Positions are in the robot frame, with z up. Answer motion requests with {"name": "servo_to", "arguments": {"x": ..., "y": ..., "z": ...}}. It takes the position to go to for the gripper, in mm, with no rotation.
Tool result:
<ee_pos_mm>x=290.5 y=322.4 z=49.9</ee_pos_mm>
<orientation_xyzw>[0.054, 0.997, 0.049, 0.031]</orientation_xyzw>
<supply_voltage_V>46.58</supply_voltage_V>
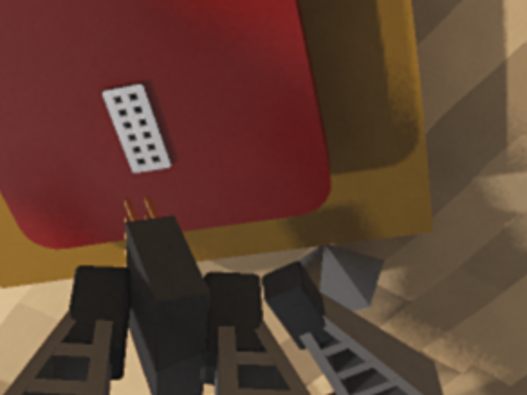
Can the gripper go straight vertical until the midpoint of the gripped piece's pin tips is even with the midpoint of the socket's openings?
{"name": "servo_to", "arguments": {"x": 290.5, "y": 322.4, "z": 6.5}}
